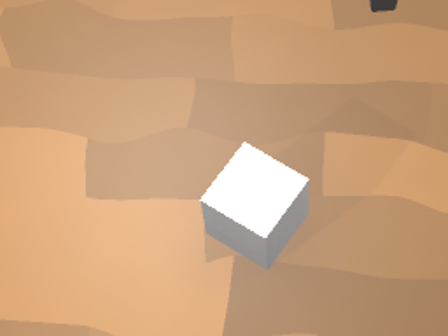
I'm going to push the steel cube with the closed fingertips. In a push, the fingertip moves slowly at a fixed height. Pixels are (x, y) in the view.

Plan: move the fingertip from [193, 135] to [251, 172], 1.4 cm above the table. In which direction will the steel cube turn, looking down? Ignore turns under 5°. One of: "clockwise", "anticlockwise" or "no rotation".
clockwise
